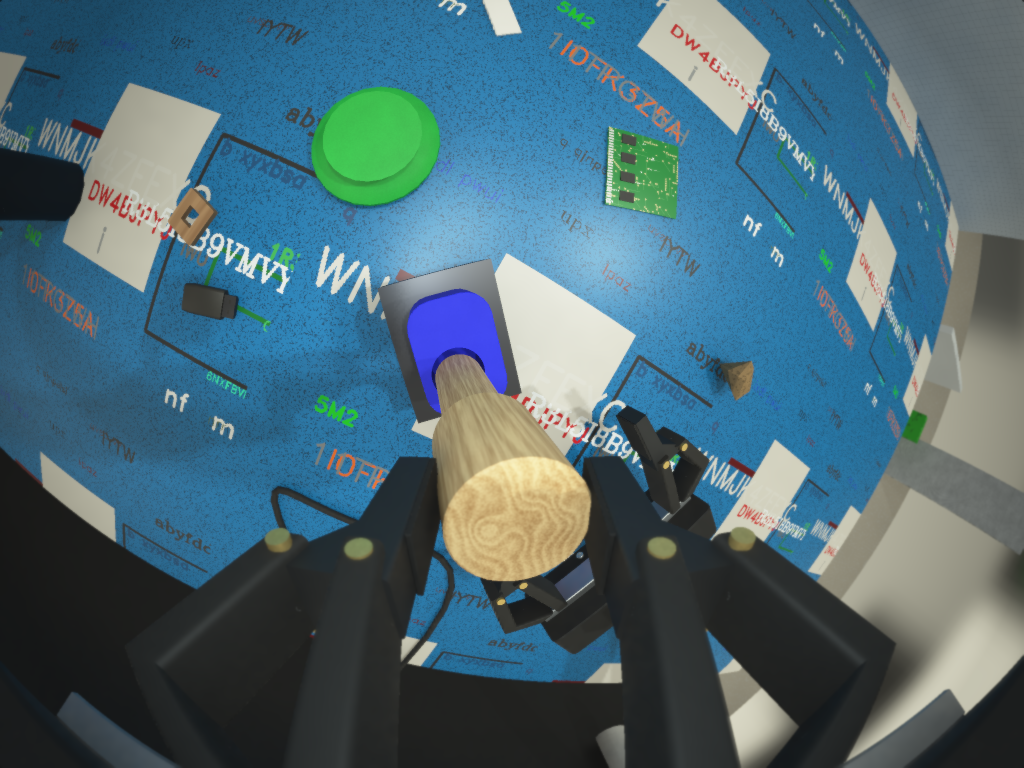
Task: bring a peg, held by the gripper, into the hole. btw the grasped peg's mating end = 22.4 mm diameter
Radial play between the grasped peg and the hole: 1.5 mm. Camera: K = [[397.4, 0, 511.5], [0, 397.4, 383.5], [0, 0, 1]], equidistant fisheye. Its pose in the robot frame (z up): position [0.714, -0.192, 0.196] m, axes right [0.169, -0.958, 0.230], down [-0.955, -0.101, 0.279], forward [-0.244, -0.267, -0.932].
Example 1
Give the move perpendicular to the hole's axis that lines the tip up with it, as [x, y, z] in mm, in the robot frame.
[1.2, 0.3, 0.0]
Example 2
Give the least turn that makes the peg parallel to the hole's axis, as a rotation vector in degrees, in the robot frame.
[0, 0, 0]
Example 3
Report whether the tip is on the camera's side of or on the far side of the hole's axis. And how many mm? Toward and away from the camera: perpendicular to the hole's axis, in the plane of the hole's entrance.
1.2 mm to the far side
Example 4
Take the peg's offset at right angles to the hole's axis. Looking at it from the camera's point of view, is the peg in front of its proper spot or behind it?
behind
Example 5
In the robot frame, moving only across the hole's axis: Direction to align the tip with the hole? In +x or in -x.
+x
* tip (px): (459, 377)
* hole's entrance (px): (458, 374)
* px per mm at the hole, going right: 2.1
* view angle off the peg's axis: 16.3 degrees
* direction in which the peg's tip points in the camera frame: [-0.23, -0.28, 0.93]
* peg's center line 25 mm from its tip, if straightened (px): (465, 394)
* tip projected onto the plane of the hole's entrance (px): (458, 376)
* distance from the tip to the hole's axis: 1.3 mm
